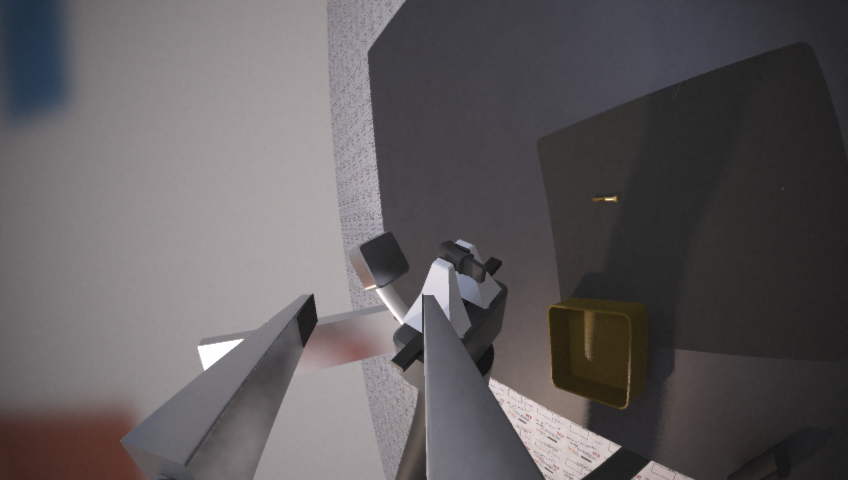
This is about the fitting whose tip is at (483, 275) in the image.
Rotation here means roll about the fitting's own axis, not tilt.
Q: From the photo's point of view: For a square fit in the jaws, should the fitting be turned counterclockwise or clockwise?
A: counterclockwise
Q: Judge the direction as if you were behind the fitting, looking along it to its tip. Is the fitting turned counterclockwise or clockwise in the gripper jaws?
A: counterclockwise
